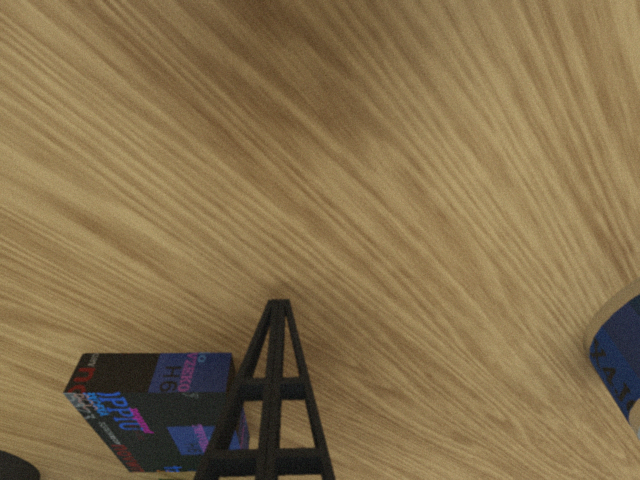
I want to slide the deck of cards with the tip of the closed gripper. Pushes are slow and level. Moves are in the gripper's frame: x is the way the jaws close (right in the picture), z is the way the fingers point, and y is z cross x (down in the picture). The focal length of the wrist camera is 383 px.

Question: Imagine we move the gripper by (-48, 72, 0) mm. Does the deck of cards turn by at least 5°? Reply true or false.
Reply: false

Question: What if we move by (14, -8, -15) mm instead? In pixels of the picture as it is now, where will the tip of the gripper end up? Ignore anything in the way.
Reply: (325, 326)

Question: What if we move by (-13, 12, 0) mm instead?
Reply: (241, 329)

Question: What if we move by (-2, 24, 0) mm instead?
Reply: (279, 348)

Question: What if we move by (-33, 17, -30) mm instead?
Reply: (157, 431)

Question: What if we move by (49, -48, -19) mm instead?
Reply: (513, 217)

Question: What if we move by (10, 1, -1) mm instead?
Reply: (313, 309)
